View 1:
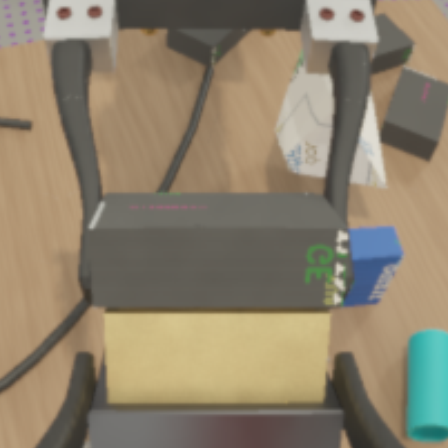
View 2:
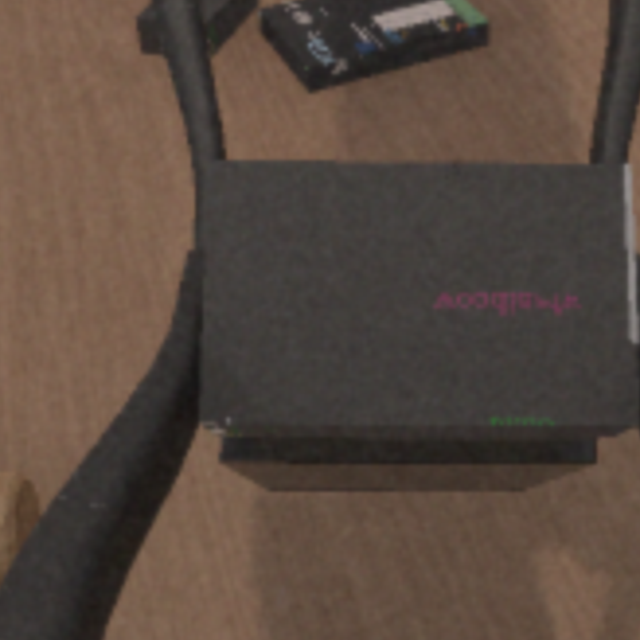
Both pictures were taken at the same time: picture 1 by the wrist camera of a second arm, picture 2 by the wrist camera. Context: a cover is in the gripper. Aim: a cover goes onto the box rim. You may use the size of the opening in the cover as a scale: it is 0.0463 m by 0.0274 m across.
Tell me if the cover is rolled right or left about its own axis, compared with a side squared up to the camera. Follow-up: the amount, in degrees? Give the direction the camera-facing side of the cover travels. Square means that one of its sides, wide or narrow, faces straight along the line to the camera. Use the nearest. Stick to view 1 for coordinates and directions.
right, 2°

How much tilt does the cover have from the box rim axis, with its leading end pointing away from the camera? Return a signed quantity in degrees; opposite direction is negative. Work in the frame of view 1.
0

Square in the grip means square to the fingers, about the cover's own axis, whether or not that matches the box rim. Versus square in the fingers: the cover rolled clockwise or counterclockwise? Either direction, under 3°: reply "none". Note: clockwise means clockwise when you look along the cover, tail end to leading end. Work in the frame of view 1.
none

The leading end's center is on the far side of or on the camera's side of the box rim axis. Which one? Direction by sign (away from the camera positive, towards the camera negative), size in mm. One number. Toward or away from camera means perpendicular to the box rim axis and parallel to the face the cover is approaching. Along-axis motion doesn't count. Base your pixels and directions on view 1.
0.1

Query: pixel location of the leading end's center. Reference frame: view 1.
(215, 282)

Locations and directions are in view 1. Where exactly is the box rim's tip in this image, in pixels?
(215, 290)

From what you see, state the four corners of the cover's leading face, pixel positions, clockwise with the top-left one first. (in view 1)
(108, 261), (317, 260), (342, 308), (92, 308)

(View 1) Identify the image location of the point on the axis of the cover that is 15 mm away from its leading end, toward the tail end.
(216, 214)

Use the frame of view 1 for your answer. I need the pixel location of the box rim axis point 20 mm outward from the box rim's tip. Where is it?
(216, 199)

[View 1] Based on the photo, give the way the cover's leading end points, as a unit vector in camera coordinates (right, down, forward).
[0.00, 0.93, 0.38]

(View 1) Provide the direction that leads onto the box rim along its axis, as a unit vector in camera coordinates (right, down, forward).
[0.00, 0.93, 0.37]

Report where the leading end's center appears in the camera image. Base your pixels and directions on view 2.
(415, 317)

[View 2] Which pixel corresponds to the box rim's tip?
(414, 318)

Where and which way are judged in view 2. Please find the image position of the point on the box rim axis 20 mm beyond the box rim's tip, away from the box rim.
(421, 287)

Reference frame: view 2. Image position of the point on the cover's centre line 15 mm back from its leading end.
(420, 293)

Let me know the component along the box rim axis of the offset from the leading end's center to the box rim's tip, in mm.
1.9 mm

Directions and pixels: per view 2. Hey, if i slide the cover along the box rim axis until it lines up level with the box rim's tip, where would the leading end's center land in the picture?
(414, 319)

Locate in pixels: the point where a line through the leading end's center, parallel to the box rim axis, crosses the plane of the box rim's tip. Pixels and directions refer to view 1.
(215, 290)

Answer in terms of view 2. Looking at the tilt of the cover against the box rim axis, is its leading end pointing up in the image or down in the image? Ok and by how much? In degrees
0°
